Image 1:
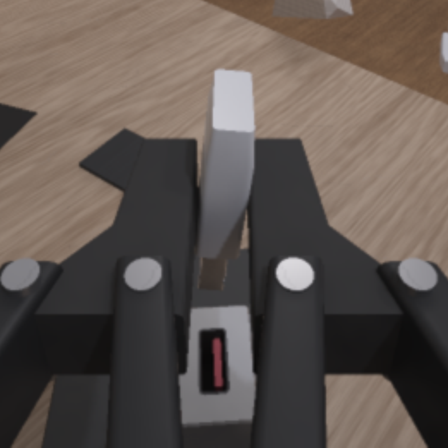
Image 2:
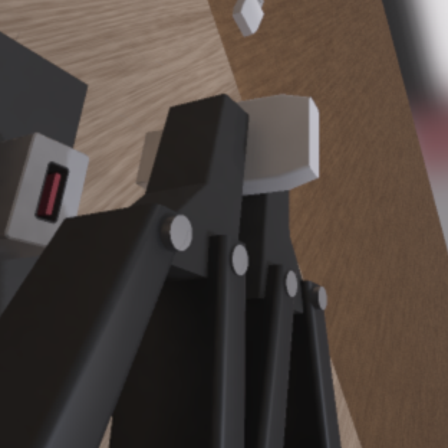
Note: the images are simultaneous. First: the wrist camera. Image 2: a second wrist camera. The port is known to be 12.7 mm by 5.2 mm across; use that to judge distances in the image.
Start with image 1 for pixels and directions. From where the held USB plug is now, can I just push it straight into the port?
Not yet. Tilt the held USB plug's rear end 6° left, pivoting on its tip. Roll it 3° counterclockwise, as seen from its rear end. Move the held USB plug 2.9 mm closer to the camera. Then guide it straight in.
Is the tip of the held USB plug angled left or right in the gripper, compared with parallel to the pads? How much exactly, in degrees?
6° left
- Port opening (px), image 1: (213, 359)
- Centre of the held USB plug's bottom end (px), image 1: (211, 262)
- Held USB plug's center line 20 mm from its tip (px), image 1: (221, 183)
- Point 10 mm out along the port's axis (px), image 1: (212, 329)
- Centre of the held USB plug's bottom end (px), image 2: (146, 161)
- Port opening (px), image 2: (52, 192)
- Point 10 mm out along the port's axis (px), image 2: (85, 185)
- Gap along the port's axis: 26.1 mm
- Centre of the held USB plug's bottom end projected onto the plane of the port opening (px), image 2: (56, 180)
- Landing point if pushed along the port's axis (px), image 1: (213, 345)
